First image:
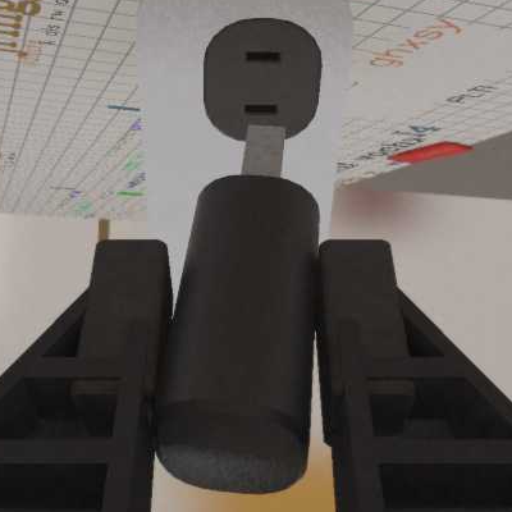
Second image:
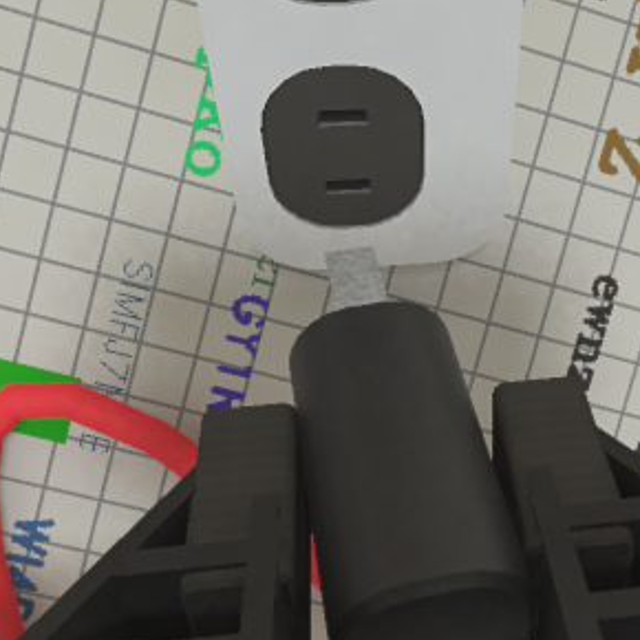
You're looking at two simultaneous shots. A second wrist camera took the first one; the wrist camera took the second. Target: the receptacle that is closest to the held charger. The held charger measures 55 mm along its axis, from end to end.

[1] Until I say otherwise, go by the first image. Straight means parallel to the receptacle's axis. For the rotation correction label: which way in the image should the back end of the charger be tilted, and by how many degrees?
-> Right, 7°
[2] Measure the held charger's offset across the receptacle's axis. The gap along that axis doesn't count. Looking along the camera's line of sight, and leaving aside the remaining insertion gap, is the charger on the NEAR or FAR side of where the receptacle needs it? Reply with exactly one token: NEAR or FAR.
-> NEAR
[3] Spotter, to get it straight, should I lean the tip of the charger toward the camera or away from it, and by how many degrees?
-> Away from the camera, 5°
